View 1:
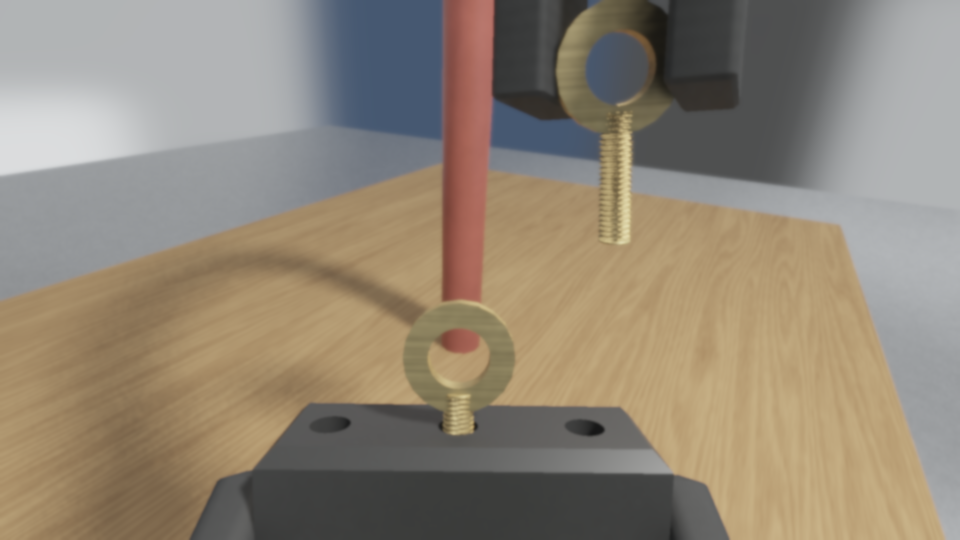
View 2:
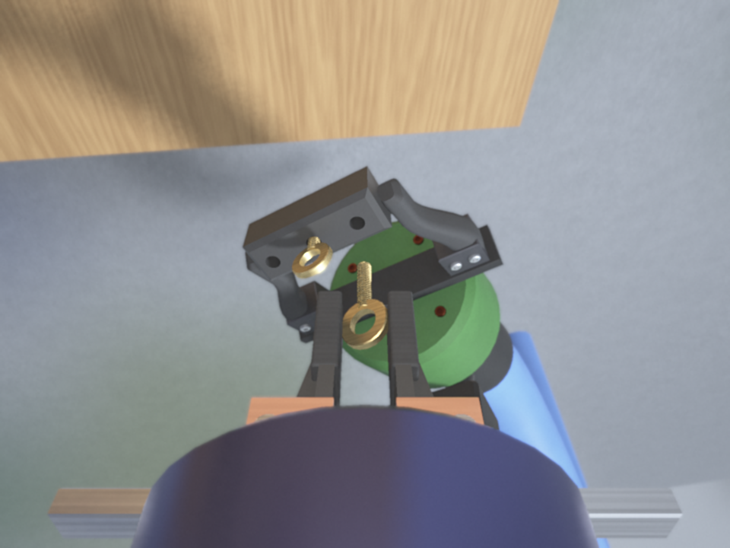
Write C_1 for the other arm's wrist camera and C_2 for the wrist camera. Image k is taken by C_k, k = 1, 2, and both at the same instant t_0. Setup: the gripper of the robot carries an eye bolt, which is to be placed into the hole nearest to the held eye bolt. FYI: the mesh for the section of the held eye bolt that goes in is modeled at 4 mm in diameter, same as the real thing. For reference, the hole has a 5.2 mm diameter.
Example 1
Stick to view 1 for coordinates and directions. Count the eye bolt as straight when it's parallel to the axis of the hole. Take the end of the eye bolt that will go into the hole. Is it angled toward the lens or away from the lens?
Away from the lens
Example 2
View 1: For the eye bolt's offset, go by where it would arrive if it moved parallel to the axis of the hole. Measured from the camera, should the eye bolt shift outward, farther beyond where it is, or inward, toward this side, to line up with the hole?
Inward
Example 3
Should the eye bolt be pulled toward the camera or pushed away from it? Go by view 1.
pulled
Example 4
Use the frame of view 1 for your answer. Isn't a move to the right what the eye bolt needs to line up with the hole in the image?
No
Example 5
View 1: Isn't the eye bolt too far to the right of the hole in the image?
Yes
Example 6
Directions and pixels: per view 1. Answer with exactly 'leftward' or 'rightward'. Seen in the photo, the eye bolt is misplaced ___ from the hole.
rightward
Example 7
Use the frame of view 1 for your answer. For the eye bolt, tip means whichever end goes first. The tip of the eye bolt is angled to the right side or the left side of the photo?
It is angled to the right side.
